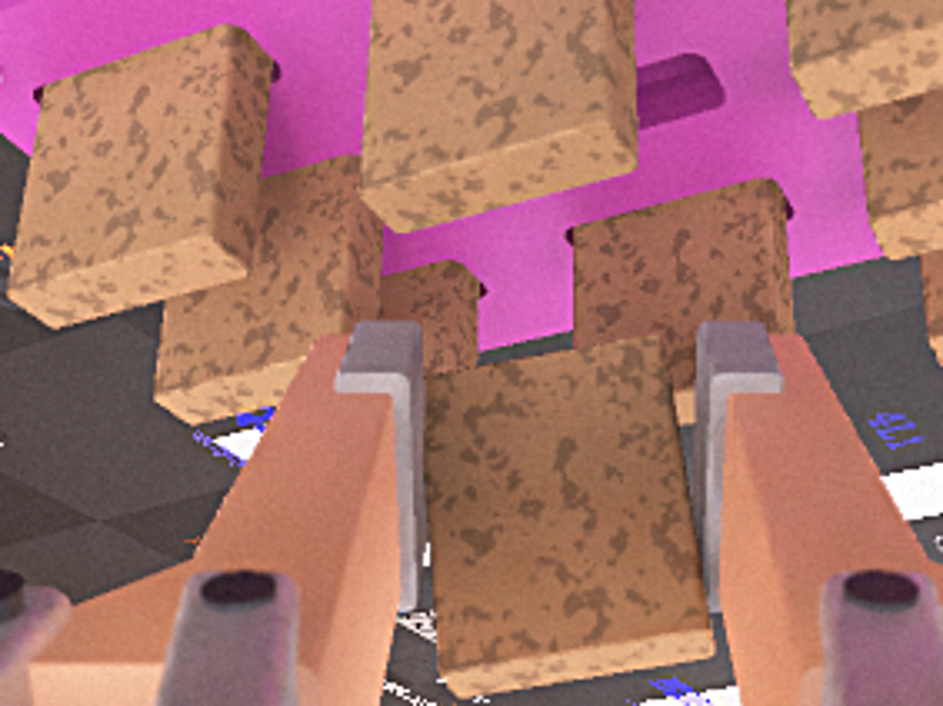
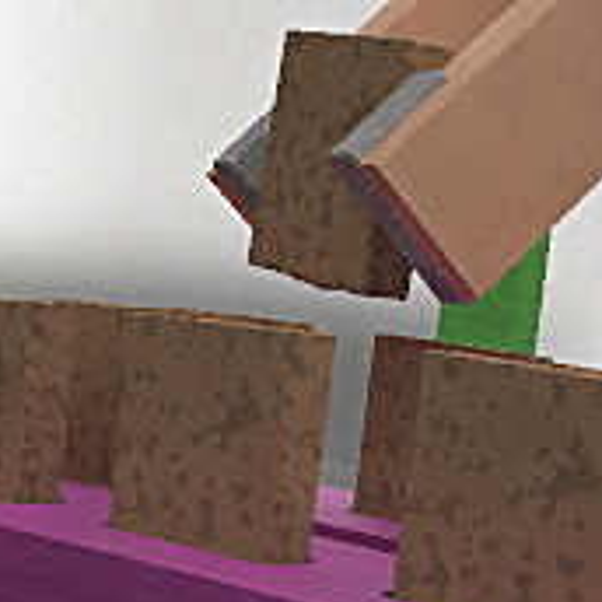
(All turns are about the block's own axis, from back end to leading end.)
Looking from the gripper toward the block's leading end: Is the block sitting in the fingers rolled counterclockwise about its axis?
yes
